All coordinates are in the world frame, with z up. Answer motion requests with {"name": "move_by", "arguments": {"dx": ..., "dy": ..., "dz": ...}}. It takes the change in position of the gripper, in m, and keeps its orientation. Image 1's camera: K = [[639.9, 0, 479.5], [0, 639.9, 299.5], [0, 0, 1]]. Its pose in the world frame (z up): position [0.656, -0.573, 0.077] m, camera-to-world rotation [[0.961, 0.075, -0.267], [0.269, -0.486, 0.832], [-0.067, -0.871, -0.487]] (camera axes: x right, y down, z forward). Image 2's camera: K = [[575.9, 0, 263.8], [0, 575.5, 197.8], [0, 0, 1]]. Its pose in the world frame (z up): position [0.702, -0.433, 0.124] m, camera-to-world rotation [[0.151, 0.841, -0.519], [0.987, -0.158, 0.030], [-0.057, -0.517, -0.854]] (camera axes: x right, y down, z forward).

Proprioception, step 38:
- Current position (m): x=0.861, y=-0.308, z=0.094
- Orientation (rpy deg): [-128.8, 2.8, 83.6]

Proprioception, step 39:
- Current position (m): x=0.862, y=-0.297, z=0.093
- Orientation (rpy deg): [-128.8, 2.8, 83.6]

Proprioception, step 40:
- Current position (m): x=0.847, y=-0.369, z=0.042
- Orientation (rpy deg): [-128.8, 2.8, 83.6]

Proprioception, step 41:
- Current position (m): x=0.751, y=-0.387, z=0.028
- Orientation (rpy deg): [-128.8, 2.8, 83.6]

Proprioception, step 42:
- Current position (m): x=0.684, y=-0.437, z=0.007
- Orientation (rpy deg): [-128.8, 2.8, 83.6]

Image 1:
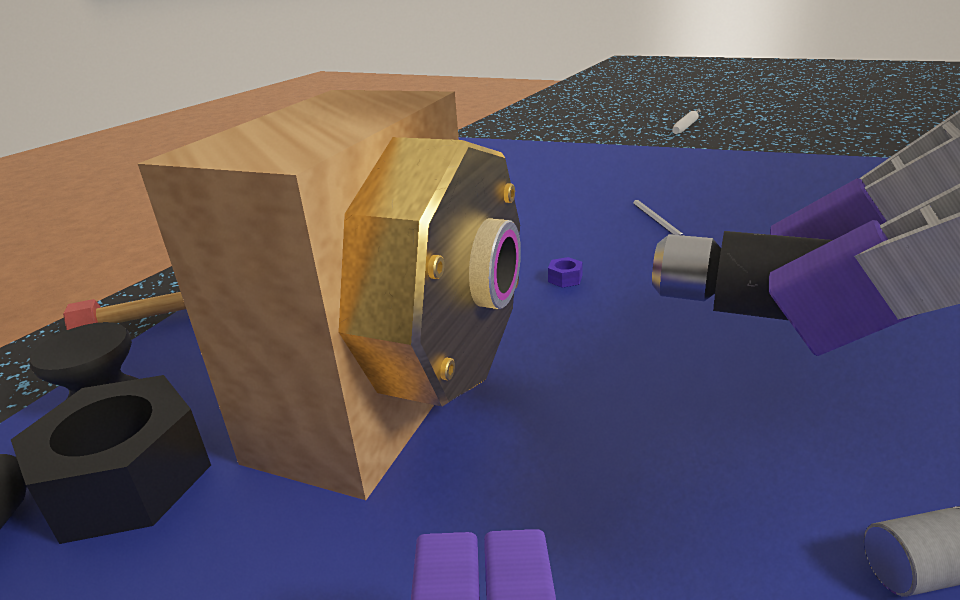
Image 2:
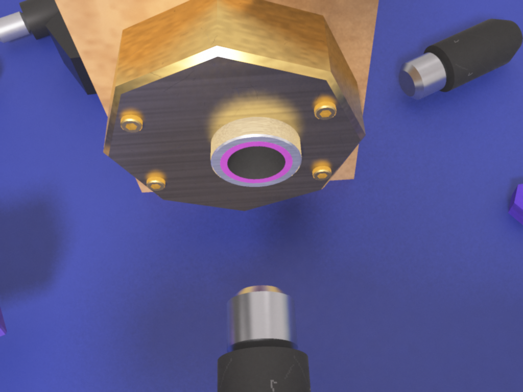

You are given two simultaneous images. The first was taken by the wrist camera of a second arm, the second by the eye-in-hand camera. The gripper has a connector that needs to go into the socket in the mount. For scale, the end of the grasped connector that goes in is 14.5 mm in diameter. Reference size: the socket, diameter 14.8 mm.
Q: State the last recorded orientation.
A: [-128.8, 2.8, 83.6]
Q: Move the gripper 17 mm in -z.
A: {"name": "move_by", "arguments": {"dx": 0.000, "dy": 0.000, "dz": -0.017}}
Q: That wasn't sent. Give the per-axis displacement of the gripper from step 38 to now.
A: x=-0.177, y=-0.129, z=-0.087
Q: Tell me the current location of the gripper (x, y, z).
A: x=0.684, y=-0.437, z=0.007
